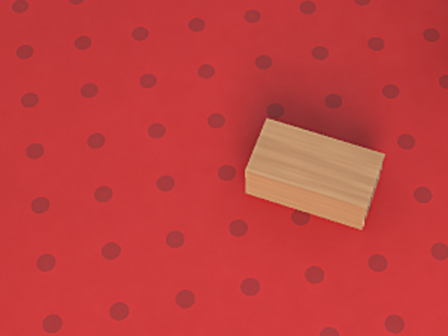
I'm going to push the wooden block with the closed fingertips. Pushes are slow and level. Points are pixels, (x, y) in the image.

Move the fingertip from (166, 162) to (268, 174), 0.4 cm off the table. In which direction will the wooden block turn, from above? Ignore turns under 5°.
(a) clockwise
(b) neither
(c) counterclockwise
b
